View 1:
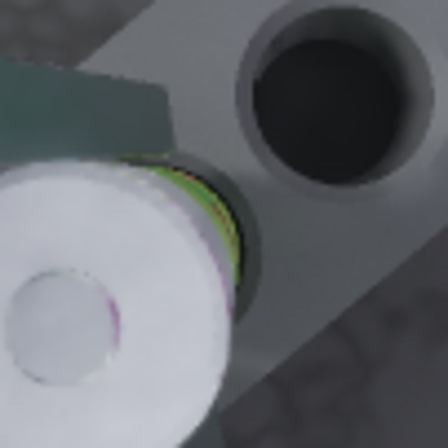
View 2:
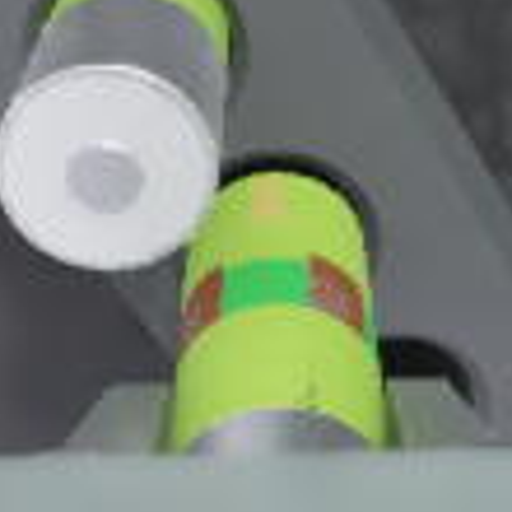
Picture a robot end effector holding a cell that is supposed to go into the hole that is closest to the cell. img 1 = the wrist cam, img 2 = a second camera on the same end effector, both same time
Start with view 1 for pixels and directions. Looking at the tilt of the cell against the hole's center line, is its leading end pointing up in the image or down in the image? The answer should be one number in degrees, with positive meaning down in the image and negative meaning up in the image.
0
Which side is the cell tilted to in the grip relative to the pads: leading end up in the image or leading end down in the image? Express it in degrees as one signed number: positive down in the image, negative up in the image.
0
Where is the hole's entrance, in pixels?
[153, 255]
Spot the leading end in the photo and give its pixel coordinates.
[149, 255]
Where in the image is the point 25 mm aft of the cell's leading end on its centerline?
[129, 271]
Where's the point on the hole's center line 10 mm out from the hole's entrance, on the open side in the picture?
[146, 261]
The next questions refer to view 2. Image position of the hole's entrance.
[274, 247]
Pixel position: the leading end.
[275, 250]
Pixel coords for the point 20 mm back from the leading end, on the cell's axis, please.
[277, 339]
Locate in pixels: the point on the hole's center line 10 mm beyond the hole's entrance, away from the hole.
[275, 289]
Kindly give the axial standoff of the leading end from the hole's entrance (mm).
1
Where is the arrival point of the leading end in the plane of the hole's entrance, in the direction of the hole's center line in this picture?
[275, 245]
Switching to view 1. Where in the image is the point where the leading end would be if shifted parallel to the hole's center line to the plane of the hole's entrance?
[150, 254]
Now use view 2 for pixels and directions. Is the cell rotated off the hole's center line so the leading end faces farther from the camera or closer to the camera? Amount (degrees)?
0°
